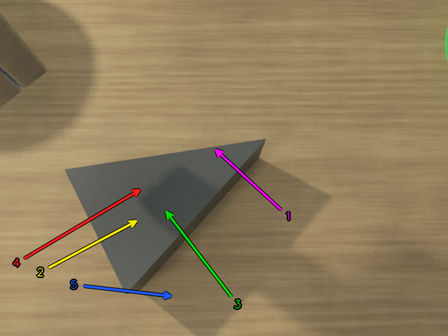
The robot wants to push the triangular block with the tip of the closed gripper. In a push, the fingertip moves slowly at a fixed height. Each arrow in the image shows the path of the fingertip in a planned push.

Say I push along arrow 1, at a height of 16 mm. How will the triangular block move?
It slides, and turns counterclockwise by about 25° (seen from above).
